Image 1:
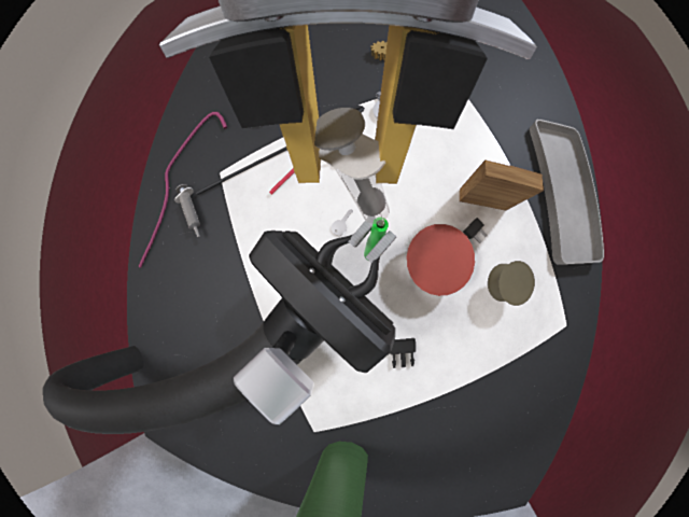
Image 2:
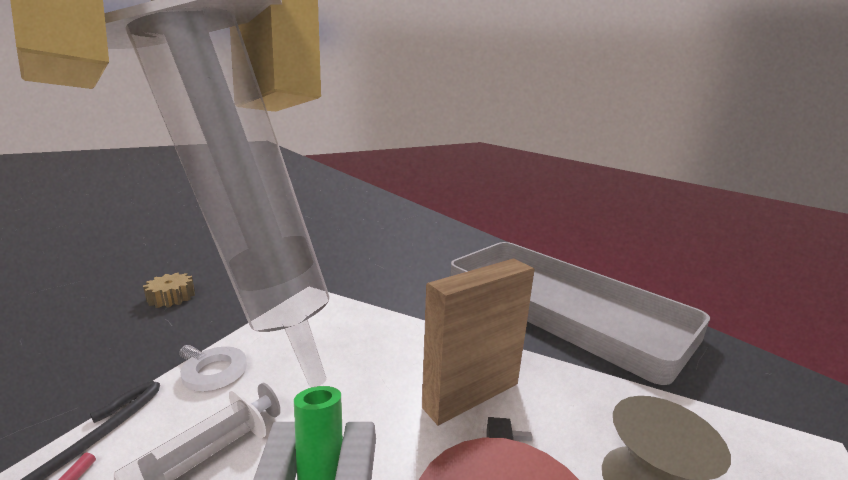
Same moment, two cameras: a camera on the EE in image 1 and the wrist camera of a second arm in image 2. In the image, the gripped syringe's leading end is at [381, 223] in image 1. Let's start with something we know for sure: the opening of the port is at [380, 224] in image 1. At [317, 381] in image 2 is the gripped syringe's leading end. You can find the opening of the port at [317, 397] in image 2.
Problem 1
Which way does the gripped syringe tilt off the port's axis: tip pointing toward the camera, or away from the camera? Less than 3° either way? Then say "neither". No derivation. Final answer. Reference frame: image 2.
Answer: away
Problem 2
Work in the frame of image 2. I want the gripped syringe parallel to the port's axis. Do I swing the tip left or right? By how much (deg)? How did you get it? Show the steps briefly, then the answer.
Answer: Tip at [317, 381]
50 mm back along its center line: [249, 200]
If it were straight, that would be at [310, 190]
The difference has a component of 58.9 px left
At about 4.49 px/mm, that's 58.9 / 4.49 = 13.1 mm
Its back end leans asin(13.1 / 50) = 15° that way, so its tip points right
Answer: left, 15°
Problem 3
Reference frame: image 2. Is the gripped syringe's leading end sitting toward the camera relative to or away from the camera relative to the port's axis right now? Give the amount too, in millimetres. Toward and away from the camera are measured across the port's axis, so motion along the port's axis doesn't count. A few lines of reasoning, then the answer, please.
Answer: Image 2: tip at [317, 381], port at [317, 397]
Image 1: tip at [381, 223], port at [380, 224]
Let g be the gap along the axis, d the offset away from image 2's camera, and s the offset to the right in image 2
s ≈ 0.1 mm
In image 2 it looks 3.9 mm out along the axis: 0.89 g + 0.47 d = 3.9
In image 1 it looks 0.8 mm out along the axis: 0.41 g + 0.9 d - 0.13 s = 0.8
Solving: g = 5.1 mm, d = -1.4 mm
Answer: toward, 1.4 mm
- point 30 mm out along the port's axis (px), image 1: [386, 206]
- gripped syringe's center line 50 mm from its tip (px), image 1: [366, 189]
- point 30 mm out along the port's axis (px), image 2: [313, 288]
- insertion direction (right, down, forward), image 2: [0.00, 0.99, 0.14]
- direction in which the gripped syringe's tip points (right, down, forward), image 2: [0.22, 0.92, 0.32]
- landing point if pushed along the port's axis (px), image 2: [318, 399]
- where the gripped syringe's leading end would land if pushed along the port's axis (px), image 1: [380, 225]
